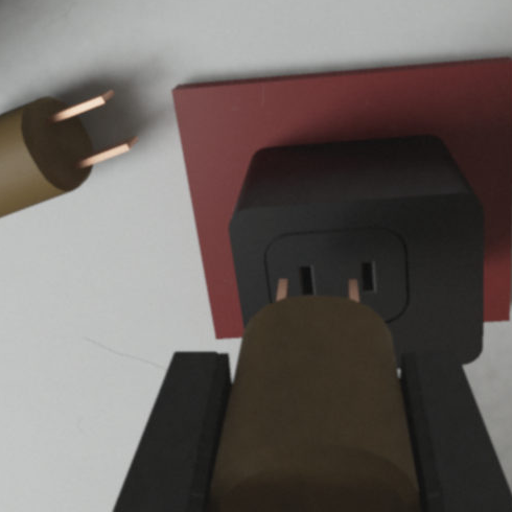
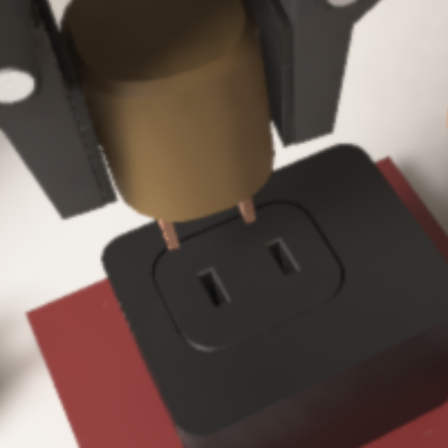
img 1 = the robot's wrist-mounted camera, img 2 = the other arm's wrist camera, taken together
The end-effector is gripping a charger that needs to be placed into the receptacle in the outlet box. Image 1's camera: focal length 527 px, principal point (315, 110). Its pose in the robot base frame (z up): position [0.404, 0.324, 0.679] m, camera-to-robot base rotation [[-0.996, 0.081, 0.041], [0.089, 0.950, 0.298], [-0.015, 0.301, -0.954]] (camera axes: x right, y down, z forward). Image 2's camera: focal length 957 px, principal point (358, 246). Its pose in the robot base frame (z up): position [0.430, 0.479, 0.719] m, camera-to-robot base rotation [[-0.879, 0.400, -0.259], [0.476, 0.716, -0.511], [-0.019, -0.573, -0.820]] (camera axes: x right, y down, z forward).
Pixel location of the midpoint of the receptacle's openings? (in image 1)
(337, 279)

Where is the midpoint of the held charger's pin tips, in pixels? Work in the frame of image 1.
(318, 292)

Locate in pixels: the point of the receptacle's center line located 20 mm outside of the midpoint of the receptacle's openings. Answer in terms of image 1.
(340, 350)

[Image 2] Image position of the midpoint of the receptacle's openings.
(248, 272)

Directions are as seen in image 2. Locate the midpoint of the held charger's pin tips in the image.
(207, 221)

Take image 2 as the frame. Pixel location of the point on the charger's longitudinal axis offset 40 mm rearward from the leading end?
(160, 33)

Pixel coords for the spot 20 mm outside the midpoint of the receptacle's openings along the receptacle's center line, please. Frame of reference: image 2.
(233, 198)

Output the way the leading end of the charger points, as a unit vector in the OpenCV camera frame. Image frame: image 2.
[0.02, 0.57, 0.82]

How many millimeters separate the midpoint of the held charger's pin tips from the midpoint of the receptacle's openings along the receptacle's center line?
11 mm

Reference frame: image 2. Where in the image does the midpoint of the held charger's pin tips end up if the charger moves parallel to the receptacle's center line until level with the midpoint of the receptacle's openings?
(216, 258)

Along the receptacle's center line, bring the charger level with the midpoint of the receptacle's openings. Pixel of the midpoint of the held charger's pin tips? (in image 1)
(318, 259)

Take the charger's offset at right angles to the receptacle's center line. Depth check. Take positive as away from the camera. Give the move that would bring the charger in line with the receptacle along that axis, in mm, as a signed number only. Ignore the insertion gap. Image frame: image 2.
-4

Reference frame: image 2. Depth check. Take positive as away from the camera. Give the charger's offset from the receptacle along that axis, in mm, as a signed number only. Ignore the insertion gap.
+4

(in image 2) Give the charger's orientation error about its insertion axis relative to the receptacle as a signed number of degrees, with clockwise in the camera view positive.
5°

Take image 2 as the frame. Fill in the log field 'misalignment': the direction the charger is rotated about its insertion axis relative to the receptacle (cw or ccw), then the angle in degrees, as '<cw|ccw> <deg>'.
cw 5

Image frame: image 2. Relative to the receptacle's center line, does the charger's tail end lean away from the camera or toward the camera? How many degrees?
0 degrees

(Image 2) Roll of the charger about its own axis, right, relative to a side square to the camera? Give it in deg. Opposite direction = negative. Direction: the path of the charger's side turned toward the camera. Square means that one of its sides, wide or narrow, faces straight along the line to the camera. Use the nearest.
7
